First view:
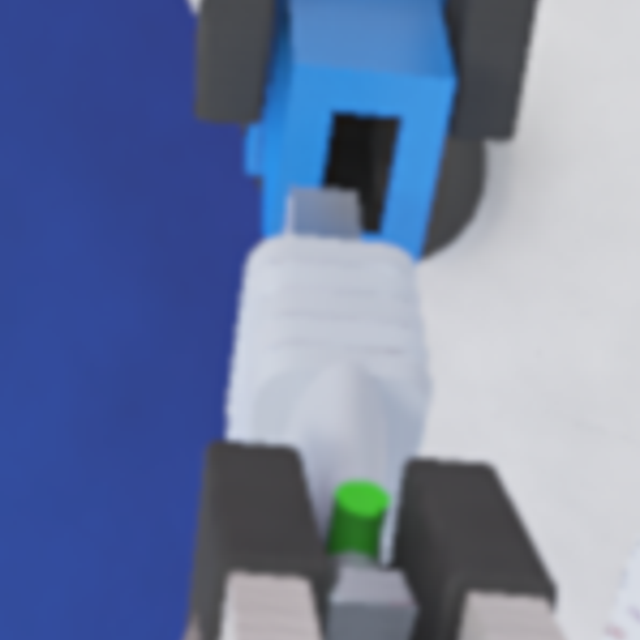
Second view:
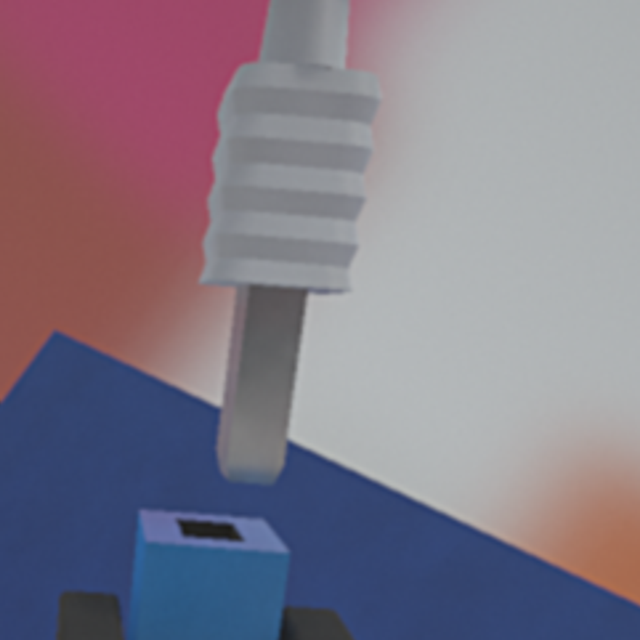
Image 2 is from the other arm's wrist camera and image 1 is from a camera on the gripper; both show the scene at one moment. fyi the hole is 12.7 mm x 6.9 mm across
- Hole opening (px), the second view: [209, 529]
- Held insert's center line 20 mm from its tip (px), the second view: [270, 292]
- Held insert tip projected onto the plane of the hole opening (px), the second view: [239, 526]

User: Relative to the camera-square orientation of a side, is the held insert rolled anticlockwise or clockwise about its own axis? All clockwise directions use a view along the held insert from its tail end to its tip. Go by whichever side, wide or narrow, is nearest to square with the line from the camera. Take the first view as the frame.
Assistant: Clockwise

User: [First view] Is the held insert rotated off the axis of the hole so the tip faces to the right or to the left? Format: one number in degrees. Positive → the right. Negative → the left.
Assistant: 0
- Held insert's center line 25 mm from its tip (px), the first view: [322, 374]
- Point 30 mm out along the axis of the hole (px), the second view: [242, 245]
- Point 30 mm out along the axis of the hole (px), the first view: [375, 335]

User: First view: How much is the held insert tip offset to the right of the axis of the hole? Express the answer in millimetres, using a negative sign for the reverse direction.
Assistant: -4.7

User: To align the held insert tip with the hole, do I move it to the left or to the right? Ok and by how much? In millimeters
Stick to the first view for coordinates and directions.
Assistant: 4.7 mm right
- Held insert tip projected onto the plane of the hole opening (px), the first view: [311, 206]
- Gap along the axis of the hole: 5.7 mm
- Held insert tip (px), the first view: [313, 234]
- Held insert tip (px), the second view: [245, 477]
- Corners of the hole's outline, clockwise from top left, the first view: [331, 109], [403, 116], [381, 235], [312, 228]
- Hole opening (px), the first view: [357, 173]

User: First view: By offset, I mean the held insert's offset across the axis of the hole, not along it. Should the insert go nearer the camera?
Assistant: Yes
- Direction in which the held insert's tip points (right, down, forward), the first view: [0.02, -0.66, 0.75]

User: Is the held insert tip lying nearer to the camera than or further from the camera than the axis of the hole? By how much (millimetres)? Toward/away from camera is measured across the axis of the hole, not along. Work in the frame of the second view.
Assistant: 4.4 mm further

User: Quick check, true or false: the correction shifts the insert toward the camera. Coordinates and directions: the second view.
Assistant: True

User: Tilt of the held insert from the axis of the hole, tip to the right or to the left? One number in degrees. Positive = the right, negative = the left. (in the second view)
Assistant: 0
